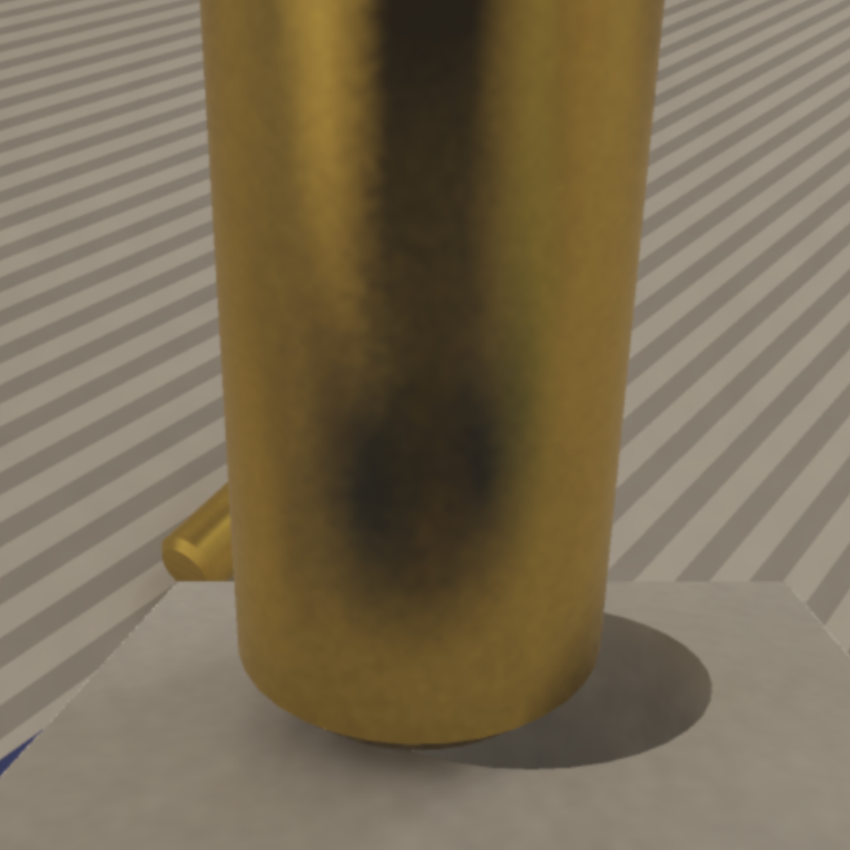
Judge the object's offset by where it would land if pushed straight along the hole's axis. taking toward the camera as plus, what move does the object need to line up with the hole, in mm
-1.3 mm
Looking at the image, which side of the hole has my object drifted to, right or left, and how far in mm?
Left, 4.3 mm
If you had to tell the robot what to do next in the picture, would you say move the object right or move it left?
I'd say move it right.
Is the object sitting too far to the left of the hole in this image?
Yes
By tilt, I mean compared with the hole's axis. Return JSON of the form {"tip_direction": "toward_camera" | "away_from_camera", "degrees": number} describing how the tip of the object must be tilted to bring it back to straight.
{"tip_direction": "toward_camera", "degrees": 11}
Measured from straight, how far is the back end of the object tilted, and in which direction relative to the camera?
11°, toward the camera
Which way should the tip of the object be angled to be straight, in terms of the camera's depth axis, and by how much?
Toward the camera, 11°
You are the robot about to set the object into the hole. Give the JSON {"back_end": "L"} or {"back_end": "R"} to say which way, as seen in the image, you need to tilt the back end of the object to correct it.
{"back_end": "L"}
